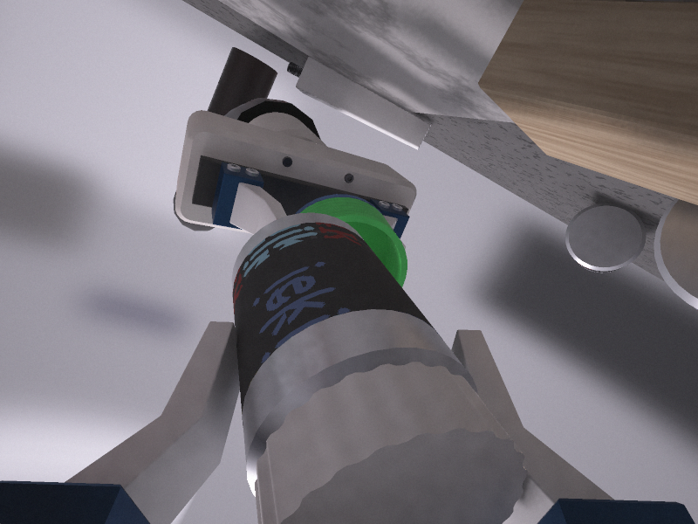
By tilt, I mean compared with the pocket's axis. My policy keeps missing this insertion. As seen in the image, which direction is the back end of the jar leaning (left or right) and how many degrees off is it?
Right, 6 degrees
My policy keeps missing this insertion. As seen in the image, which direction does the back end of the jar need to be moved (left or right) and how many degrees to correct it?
Left, 6 degrees
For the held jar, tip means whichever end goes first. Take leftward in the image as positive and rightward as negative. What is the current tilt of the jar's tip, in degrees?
6°
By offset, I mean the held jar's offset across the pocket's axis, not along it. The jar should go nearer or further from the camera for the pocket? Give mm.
Further, 19 mm.
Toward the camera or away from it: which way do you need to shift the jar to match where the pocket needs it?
Away
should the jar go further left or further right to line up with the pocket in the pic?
further right
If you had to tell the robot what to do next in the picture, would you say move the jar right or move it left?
I'd say move it right.
